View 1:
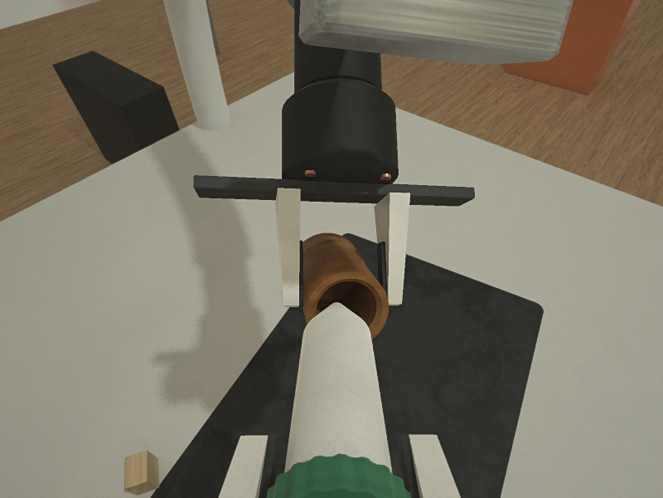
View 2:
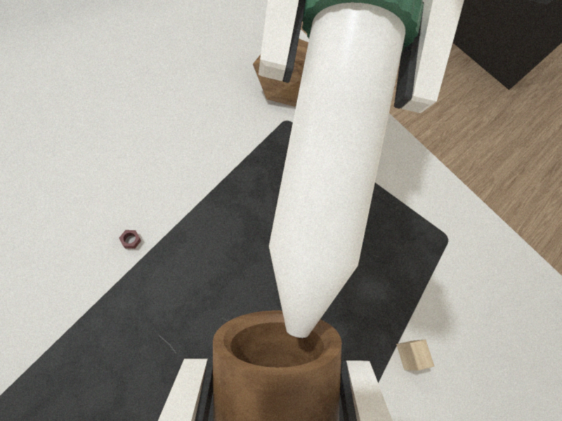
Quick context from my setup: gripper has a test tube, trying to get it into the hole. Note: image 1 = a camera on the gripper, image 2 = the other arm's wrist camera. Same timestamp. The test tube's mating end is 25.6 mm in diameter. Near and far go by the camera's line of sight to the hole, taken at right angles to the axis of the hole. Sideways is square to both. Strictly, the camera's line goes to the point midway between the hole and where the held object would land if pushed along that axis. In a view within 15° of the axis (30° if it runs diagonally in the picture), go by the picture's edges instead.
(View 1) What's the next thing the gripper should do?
Swing the test tube's rear end 11° right, pivoting on its tip. Shift the test tube 3.9 mm right and 5.2 mm farther from the camera. Then push it straight in.
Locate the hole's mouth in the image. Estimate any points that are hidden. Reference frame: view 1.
(347, 312)
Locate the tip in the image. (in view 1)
(336, 309)
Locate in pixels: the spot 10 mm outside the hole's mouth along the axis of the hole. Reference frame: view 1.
(352, 322)
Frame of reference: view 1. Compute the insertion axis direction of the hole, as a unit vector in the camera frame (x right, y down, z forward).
[-0.17, -0.29, 0.94]
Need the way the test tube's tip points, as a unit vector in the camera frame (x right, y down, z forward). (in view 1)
[0.01, -0.35, 0.93]
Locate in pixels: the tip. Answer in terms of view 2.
(297, 332)
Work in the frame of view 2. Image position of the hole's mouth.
(277, 336)
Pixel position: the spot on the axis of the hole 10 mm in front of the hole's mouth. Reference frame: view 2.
(277, 304)
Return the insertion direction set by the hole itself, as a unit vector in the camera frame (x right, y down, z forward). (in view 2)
[-0.01, 0.99, 0.11]
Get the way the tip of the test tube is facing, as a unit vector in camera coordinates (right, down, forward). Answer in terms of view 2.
[-0.19, 0.98, 0.03]
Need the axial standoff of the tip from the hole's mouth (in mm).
2.8
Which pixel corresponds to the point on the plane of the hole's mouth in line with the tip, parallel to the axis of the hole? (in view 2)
(297, 341)
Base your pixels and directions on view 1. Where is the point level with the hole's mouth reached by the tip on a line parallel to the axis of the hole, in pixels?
(335, 306)
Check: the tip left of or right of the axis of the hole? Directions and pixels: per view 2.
Right
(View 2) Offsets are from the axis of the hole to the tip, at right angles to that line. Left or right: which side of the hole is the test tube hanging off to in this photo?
right
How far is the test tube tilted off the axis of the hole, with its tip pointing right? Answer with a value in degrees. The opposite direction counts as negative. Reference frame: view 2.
-10
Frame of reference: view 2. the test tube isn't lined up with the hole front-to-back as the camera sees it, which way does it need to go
back, away from the camera
